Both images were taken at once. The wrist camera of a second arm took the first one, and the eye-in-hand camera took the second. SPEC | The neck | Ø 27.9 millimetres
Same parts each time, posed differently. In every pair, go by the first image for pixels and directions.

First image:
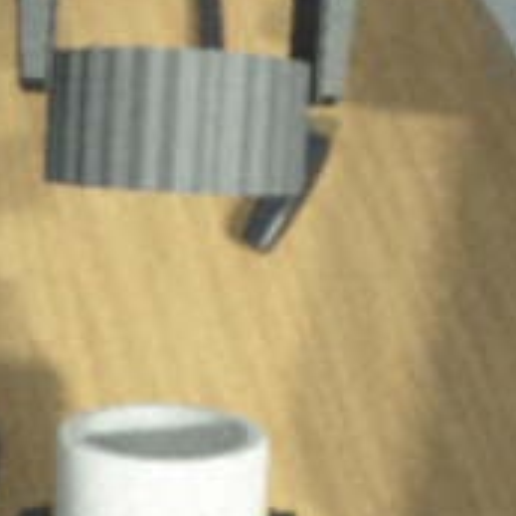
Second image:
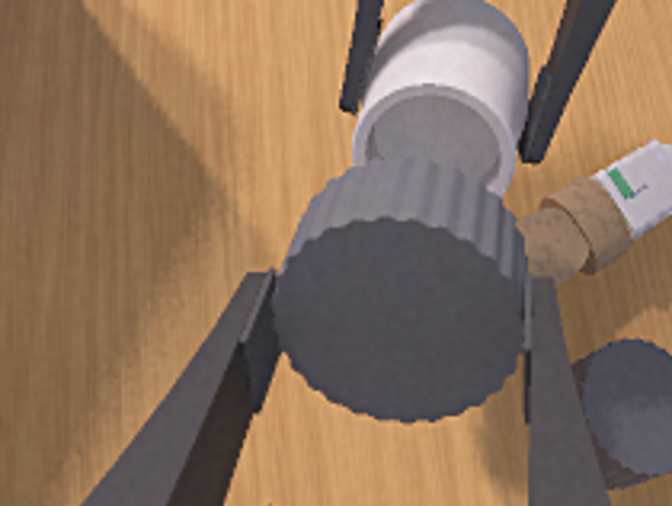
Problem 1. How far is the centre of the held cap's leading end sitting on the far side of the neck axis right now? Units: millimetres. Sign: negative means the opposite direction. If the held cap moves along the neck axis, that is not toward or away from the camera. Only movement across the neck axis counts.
0.0
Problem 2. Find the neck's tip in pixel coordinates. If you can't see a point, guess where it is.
(163, 430)

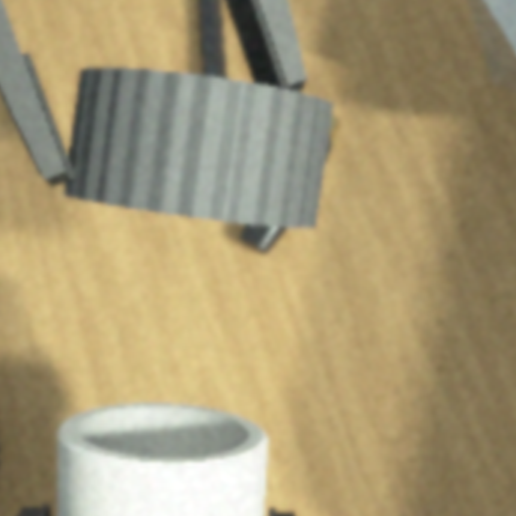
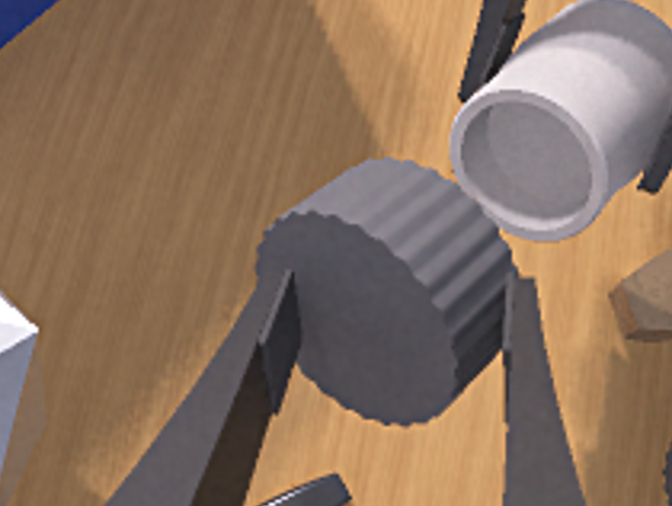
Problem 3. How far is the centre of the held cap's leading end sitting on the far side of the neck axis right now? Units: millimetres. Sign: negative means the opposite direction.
2.2
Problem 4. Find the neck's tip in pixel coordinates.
(163, 430)

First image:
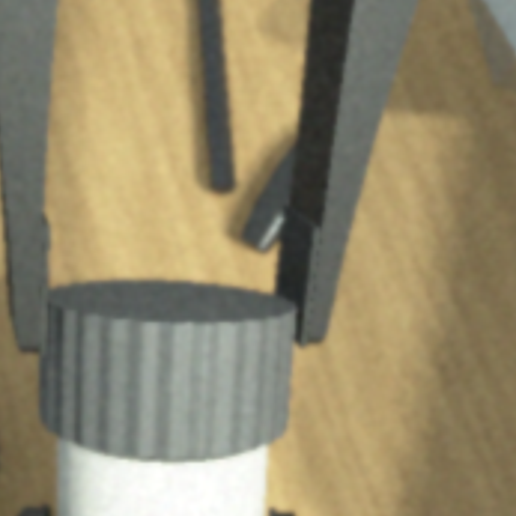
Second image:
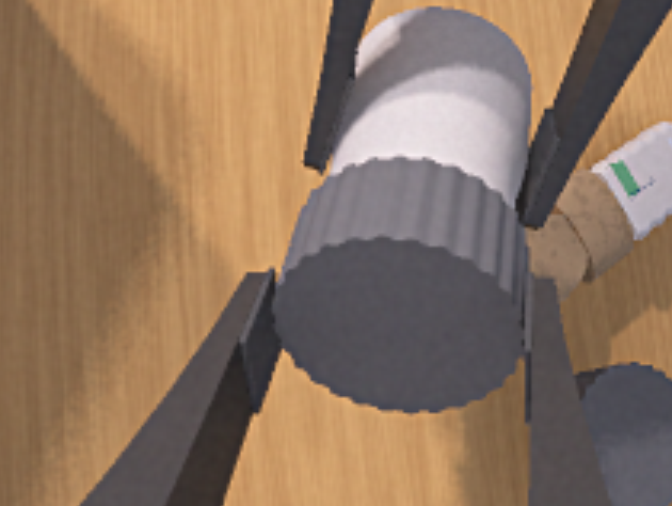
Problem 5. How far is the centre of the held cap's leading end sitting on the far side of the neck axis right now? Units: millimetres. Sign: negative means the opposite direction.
0.0
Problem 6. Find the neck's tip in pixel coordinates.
(163, 430)
